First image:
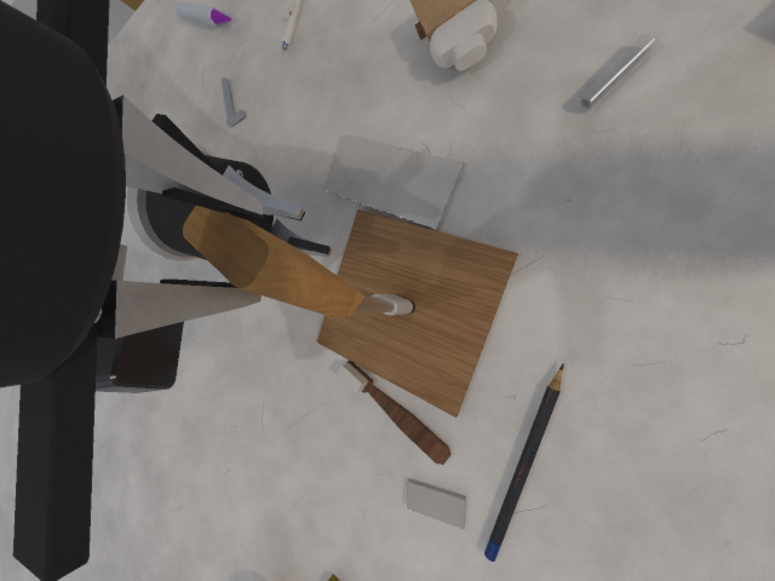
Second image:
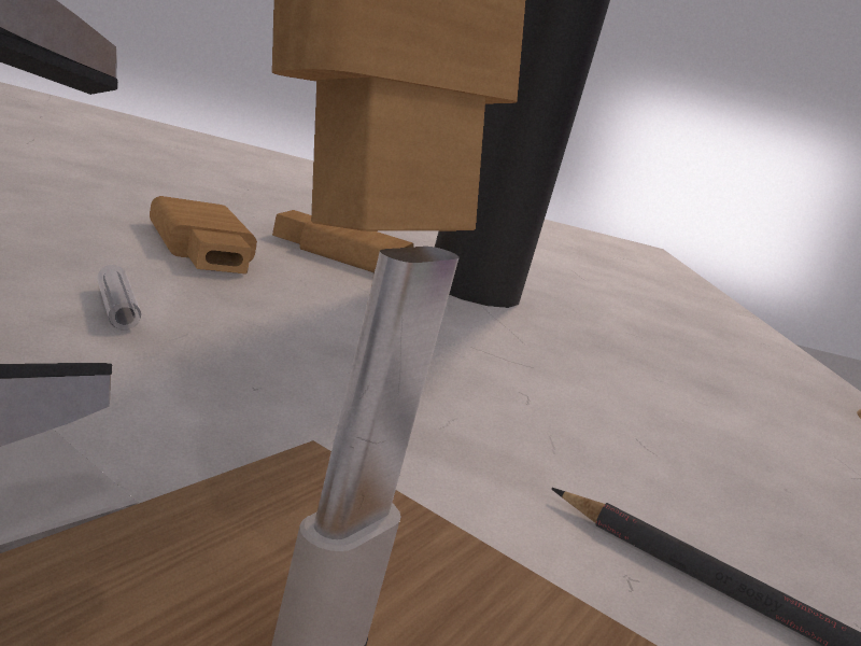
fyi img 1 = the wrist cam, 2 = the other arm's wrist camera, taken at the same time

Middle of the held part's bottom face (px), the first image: x=342, y=294
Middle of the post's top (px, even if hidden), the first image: x=341, y=304
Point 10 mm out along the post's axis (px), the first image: x=329, y=304
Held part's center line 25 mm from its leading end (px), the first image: x=312, y=280
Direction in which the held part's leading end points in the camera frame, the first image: [0.37, 0.24, 0.90]
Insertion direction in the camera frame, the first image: [0.45, 0.04, 0.89]
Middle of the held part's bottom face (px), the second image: x=395, y=226
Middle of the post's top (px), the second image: x=421, y=254
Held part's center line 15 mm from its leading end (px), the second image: x=402, y=120
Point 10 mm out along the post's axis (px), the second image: x=438, y=186
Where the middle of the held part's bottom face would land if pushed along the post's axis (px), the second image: x=392, y=242
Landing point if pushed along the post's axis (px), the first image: x=344, y=294

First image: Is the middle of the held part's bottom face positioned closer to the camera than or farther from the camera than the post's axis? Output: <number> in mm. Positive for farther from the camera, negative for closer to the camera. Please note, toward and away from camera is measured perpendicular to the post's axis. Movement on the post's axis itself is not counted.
-2

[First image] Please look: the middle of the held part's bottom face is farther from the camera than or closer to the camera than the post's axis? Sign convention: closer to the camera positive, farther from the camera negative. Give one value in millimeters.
2

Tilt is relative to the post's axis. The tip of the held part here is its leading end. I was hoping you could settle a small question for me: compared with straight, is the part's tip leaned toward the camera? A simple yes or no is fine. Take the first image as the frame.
No

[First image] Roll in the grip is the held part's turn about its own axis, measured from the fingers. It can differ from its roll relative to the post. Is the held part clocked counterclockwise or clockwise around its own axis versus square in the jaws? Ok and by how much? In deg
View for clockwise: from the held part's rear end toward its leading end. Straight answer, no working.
32 degrees clockwise

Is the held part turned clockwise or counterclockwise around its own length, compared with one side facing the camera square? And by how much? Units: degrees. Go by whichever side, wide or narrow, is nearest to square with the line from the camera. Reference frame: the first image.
11 degrees clockwise

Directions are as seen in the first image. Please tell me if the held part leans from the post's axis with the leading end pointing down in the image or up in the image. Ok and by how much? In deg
12 degrees down

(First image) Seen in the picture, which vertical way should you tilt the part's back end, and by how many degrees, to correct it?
Down, 12°

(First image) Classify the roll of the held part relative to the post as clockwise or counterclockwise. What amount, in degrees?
12 degrees clockwise

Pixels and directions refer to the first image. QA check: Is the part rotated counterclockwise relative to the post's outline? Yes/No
No

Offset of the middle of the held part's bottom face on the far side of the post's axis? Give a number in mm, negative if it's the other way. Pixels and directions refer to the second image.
3

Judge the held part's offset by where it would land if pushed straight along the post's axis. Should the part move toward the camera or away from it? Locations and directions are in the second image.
toward
